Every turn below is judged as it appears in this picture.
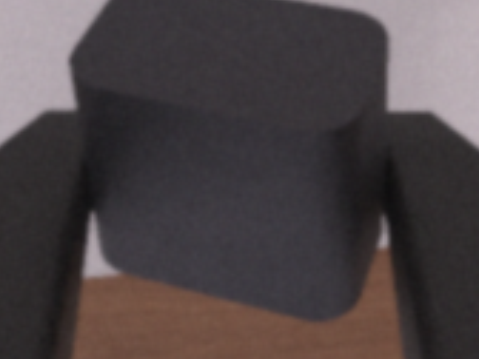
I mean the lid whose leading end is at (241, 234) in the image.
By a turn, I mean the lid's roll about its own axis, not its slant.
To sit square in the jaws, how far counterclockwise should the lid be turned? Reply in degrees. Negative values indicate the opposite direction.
20
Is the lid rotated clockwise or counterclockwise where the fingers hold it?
clockwise
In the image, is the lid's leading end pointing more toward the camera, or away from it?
away
